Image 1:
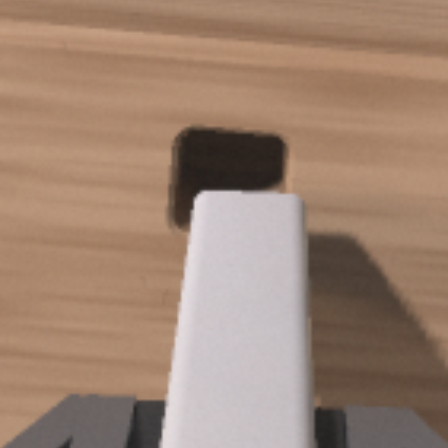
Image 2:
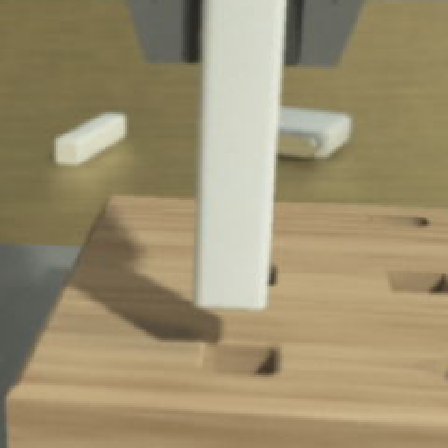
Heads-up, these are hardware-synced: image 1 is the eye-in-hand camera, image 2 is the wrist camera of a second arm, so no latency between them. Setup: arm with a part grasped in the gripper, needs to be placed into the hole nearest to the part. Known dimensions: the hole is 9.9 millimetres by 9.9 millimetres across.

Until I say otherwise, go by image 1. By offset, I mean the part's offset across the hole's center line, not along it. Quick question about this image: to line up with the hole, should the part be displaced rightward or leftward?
It should be displaced leftward.
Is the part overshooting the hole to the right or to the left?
right
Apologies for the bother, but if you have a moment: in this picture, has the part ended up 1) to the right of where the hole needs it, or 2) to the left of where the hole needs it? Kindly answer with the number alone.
1
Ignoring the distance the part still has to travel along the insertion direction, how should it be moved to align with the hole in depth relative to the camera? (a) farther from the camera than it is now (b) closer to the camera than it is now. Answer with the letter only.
b
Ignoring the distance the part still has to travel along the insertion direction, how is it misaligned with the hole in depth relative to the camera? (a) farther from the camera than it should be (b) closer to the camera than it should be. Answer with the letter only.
a
